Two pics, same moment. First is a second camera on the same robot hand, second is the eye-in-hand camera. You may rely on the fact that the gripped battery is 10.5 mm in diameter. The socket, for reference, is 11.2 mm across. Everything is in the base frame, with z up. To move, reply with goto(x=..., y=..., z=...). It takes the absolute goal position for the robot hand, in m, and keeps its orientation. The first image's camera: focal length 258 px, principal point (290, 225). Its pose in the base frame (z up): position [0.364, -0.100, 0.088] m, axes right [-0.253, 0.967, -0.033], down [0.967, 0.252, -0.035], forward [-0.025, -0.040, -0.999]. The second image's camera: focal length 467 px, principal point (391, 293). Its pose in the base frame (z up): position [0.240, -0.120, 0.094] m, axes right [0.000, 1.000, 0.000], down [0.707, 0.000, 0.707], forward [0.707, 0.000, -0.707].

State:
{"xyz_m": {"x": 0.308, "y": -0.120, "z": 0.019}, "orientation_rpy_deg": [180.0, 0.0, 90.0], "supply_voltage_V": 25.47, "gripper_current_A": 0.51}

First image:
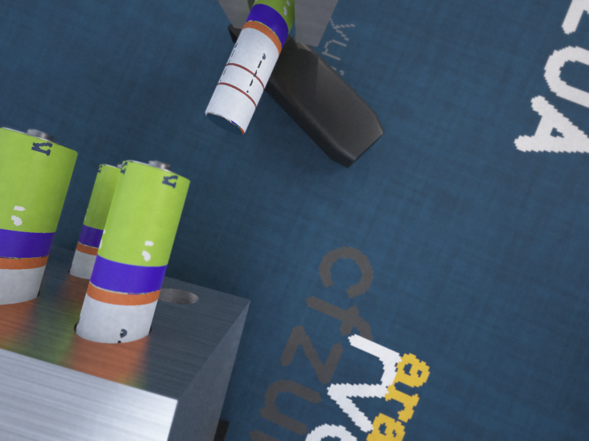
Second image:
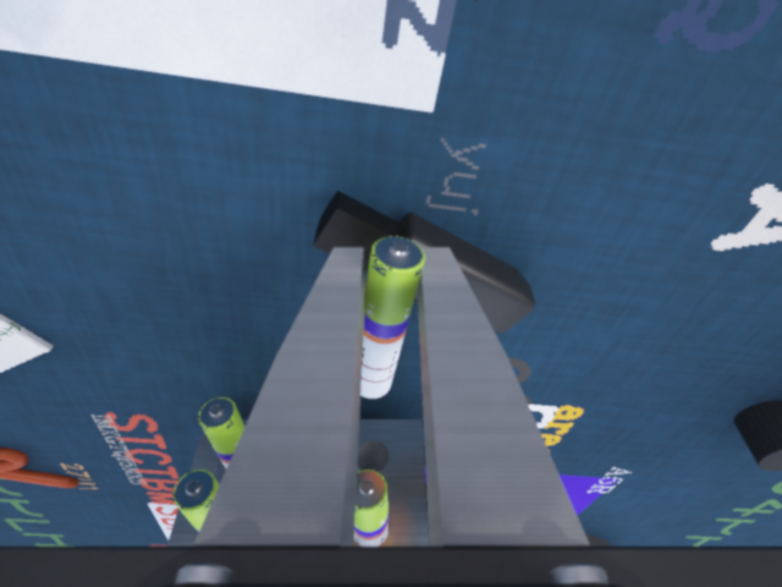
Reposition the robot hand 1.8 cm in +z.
goto(x=0.308, y=-0.120, z=0.037)
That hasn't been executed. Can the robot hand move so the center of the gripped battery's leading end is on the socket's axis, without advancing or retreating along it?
goto(x=0.308, y=-0.121, z=0.018)
